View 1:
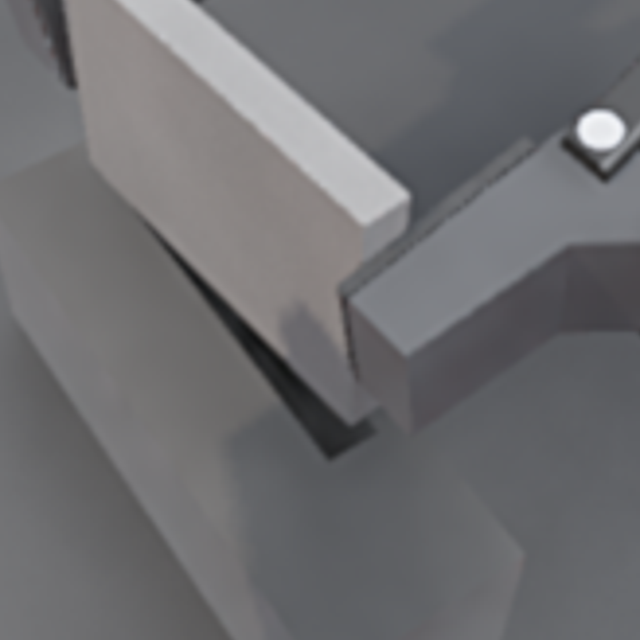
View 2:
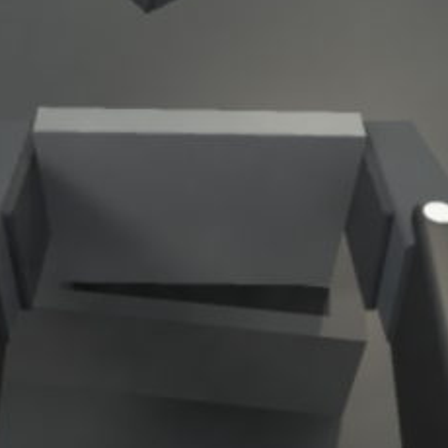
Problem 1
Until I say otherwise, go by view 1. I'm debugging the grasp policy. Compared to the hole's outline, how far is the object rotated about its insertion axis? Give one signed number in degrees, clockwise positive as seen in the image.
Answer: -6°
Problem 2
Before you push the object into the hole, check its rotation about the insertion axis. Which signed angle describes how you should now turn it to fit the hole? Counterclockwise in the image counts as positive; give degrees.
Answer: -6°
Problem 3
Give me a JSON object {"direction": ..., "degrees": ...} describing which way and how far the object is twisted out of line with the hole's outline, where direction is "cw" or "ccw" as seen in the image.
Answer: {"direction": "ccw", "degrees": 6}
